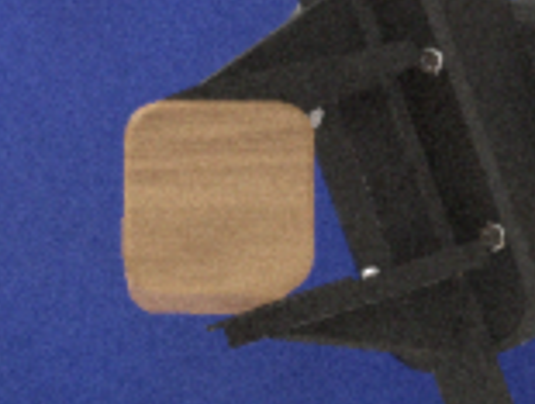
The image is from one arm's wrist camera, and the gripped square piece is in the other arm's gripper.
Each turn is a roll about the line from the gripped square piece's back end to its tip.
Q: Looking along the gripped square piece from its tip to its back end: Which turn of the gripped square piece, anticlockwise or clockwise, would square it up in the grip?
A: Anticlockwise
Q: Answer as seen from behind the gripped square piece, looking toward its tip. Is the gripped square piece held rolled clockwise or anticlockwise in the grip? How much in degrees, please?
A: Anticlockwise, 20°
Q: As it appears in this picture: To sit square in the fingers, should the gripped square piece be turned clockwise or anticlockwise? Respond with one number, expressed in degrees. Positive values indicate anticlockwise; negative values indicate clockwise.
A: +20
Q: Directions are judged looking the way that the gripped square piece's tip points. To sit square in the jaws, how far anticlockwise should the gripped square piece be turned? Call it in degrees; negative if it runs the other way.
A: -20
